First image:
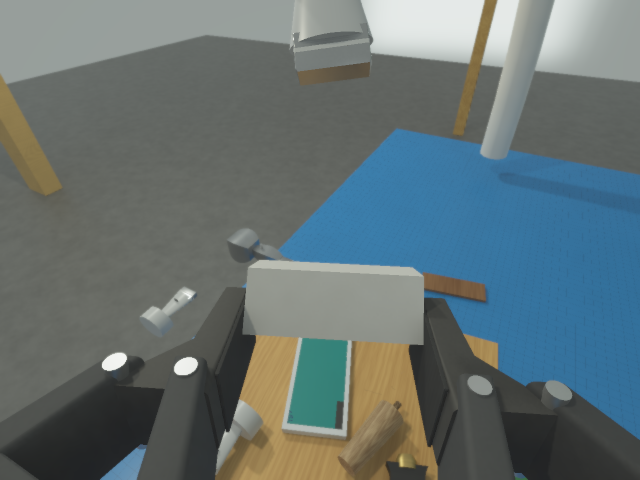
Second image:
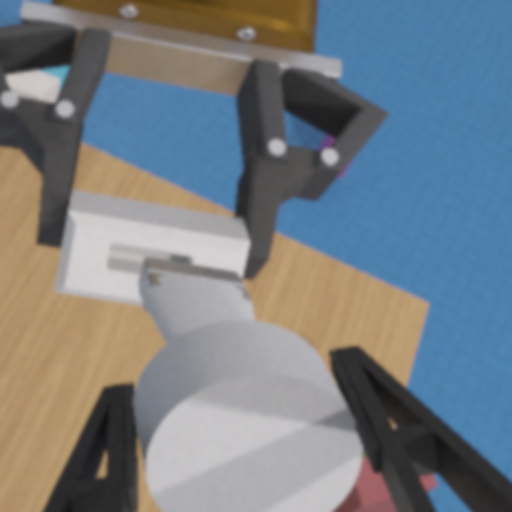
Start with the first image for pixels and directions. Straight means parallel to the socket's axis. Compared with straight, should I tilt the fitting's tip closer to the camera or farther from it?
Farther from the camera.
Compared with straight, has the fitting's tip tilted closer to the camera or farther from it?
Closer to the camera.
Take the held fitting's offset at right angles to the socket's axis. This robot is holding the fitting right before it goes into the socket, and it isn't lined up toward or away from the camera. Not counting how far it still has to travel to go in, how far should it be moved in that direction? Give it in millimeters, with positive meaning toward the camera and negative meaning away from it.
-17.9 mm
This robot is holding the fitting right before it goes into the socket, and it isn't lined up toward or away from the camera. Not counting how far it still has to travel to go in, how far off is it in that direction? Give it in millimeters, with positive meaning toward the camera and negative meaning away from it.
+17.9 mm
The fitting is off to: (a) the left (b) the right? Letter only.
a
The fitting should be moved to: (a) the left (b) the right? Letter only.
b
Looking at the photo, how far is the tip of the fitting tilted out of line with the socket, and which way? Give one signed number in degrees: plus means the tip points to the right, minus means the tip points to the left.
7.7°
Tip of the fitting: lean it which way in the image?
Left
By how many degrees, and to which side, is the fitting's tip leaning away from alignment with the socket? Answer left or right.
7.7 degrees, right
